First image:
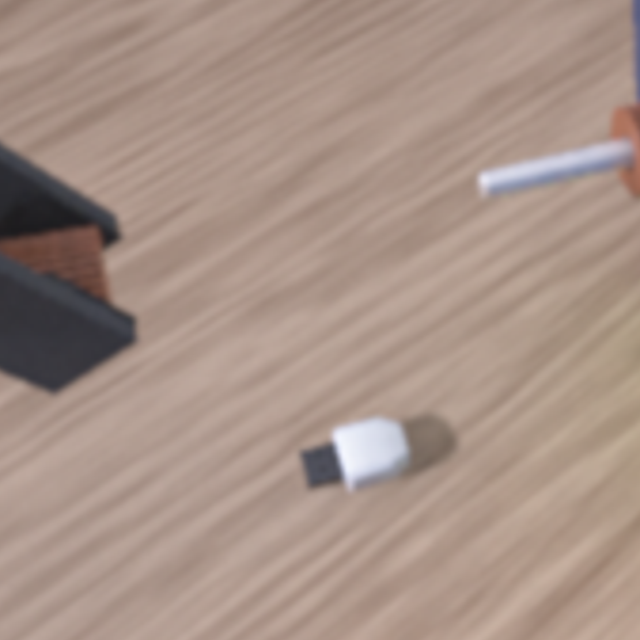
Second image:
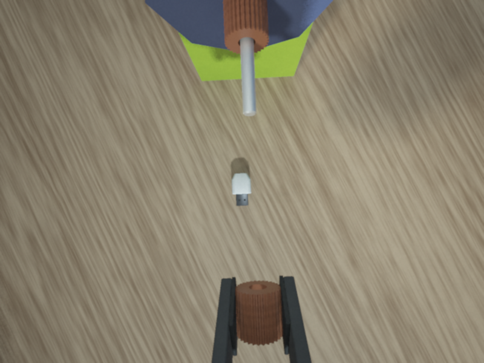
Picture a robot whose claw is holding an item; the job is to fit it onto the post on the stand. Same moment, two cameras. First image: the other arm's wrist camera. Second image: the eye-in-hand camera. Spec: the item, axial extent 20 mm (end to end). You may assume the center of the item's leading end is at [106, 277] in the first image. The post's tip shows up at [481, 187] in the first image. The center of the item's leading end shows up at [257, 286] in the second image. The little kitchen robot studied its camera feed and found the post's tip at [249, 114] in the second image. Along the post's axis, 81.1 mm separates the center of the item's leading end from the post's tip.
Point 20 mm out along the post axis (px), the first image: [393, 208]
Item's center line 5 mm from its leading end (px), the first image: [81, 281]
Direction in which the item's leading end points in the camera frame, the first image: [0.95, -0.18, 0.26]
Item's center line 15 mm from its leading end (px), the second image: [259, 320]
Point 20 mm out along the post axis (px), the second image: [251, 156]
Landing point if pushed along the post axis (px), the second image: [250, 114]
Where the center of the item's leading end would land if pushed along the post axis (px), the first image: [482, 188]

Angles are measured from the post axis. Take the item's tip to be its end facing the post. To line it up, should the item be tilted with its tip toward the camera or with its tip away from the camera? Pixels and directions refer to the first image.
Tilt it 4° with its tip toward the camera.

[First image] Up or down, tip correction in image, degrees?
Up 3°
